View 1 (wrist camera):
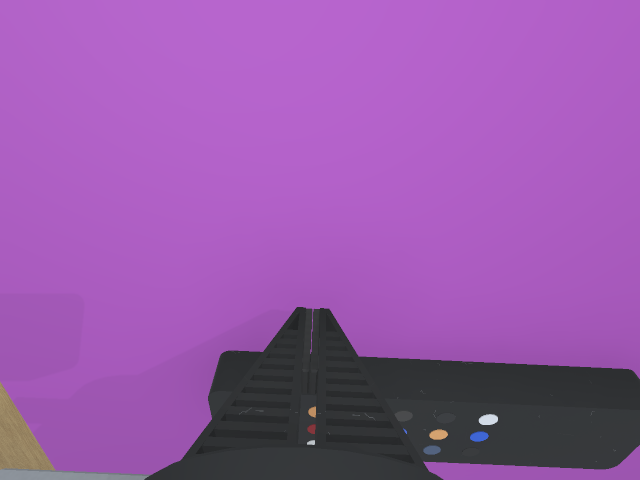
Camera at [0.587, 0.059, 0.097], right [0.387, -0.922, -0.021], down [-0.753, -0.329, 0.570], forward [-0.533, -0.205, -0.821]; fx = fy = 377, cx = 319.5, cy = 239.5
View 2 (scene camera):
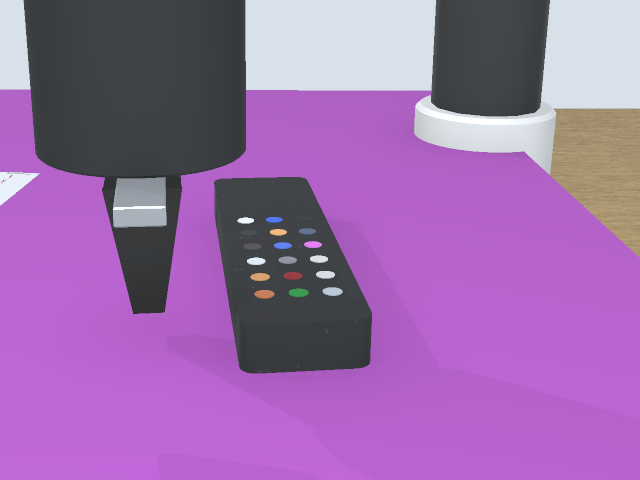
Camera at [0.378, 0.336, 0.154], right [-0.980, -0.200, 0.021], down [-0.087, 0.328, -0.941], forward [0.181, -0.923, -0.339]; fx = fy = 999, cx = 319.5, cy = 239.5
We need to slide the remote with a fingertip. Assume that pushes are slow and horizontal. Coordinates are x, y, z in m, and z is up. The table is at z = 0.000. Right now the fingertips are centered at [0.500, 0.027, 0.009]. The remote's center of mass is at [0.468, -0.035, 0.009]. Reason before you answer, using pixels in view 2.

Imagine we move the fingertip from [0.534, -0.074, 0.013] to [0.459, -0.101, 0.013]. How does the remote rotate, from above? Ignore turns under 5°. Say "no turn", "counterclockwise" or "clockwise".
Center of mass: [279, 256]
Path: [157, 206] to [331, 201]
Looking along the push, its line passes 0.059 m left of the center of mass.
Pushing on the left turns it clockwise.
Answer: clockwise
